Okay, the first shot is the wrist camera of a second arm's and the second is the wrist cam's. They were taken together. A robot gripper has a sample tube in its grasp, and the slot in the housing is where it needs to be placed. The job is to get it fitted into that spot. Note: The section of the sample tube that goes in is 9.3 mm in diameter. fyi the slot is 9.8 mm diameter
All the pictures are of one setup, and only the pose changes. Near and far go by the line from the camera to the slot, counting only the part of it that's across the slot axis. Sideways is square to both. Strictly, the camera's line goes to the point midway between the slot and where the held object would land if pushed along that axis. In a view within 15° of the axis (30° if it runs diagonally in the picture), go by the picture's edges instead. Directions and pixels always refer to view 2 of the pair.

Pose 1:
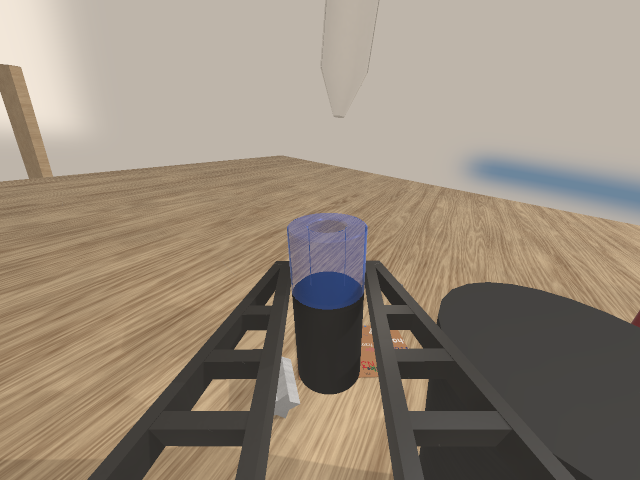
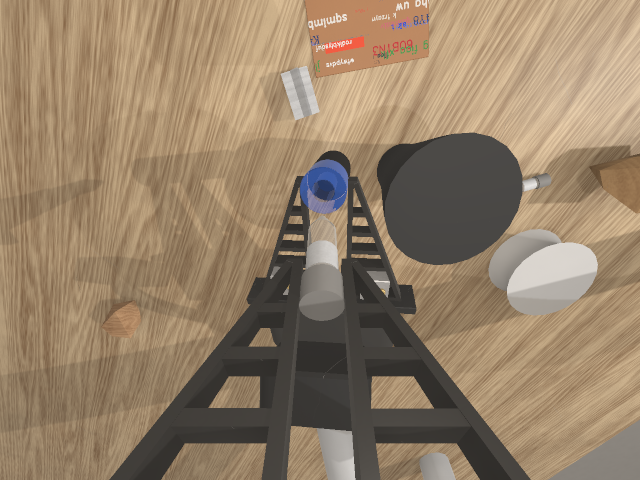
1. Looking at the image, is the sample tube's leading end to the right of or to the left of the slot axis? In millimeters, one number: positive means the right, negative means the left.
3.7
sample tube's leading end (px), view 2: [322, 218]
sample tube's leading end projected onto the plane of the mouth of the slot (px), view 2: [329, 198]
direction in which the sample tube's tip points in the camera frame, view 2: [0.00, -0.61, 0.79]

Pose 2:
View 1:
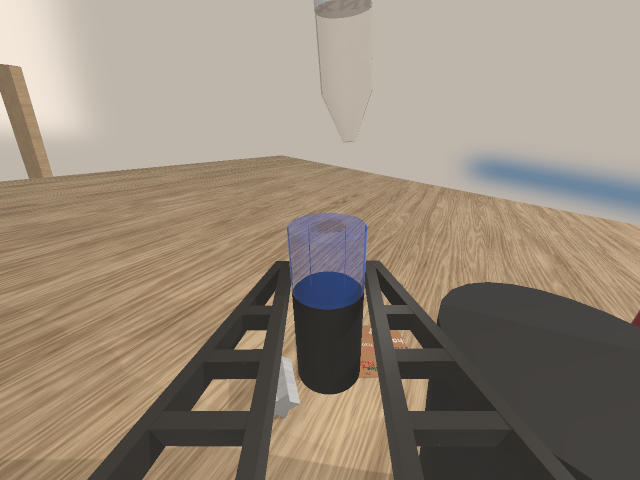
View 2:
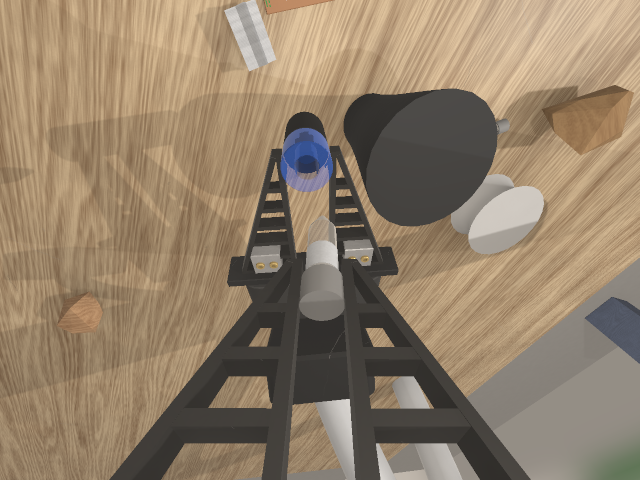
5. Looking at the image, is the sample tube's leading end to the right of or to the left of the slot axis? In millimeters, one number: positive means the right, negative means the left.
4.1
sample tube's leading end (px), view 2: [322, 218]
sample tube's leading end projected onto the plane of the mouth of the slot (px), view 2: [319, 192]
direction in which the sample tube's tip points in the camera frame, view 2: [0.00, -0.61, 0.79]

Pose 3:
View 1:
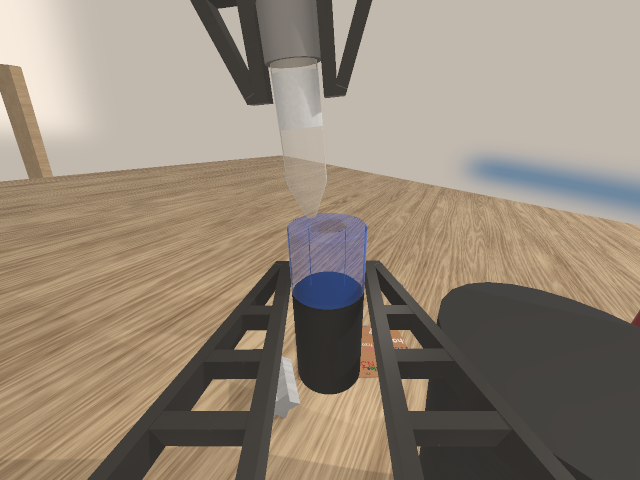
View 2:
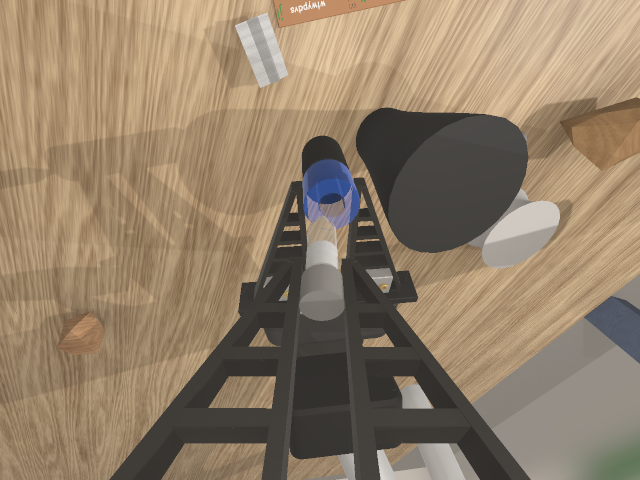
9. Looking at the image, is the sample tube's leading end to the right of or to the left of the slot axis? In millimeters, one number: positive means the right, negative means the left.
-4.2
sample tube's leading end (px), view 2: [322, 218]
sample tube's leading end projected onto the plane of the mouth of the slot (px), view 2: [321, 213]
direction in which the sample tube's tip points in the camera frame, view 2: [0.00, -0.61, 0.79]

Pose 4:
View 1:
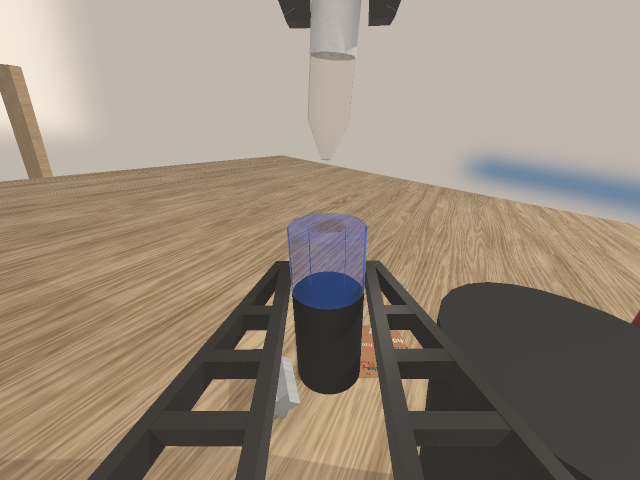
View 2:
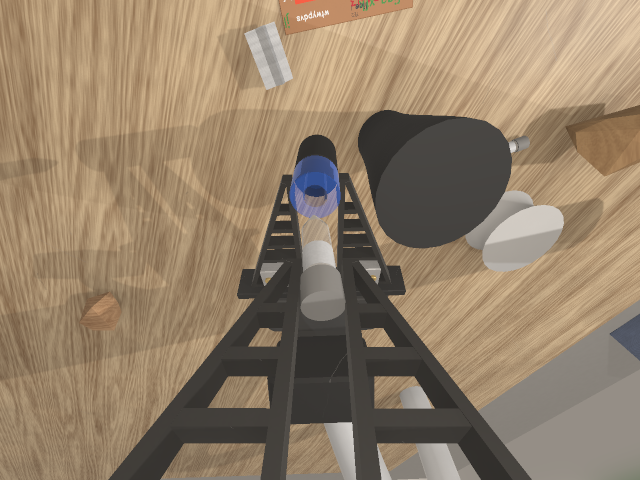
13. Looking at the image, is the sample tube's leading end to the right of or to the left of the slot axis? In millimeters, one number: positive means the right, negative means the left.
0.0
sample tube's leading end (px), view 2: [313, 217]
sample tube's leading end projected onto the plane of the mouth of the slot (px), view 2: [315, 197]
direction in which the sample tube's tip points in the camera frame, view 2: [-0.09, -0.62, 0.78]
